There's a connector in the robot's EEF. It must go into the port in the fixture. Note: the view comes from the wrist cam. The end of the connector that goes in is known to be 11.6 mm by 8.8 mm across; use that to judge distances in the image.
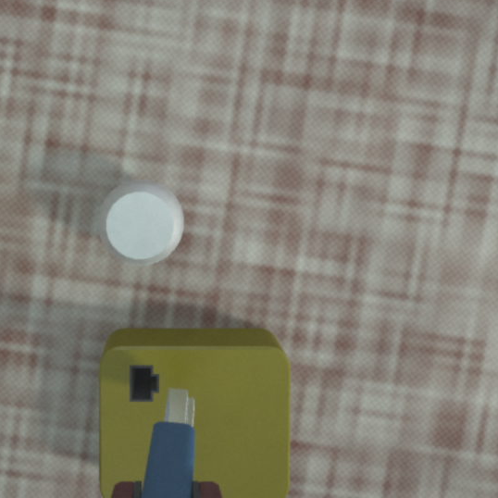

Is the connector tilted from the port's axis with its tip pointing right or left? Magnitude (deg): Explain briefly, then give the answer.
Tip at (178, 401)
30 mm back along its center line: (168, 485)
If it were straight, that would be at (181, 461)
The difference has a component of 11.6 px left
At about 3.52 px/mm, that's 11.6 / 3.52 = 3.3 mm
Its tail end leans asin(3.3 / 30) = 6° that way, so its tip points right
Final answer: Right, 6 deg
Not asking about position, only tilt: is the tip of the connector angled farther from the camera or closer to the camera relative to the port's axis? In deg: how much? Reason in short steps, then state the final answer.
If it were straight, the connector would be seen about 30° from end-on
It's seen about 46° from end-on
Its tail end leans 46 - 30 = 16° farther from the camera, so its tip points closer to the camera
Final answer: Closer, 16 deg
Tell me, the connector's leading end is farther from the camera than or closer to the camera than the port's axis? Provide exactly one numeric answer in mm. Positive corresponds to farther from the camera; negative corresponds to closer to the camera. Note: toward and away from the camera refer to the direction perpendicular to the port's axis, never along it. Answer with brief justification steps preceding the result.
Tip at (178, 401), port at (141, 383)
Gap along the axis ≈ 11.1 mm
Pushed straight in, it lands at (177, 385)
Its miss has a component of 0.6 px farther from the camera
Scale that way ≈ 2.64 px/mm
Offset = 0.6 / 2.64 = 0.2 mm
Final answer: 0.2
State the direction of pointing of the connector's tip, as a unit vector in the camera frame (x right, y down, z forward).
[0.12, -0.30, 0.95]
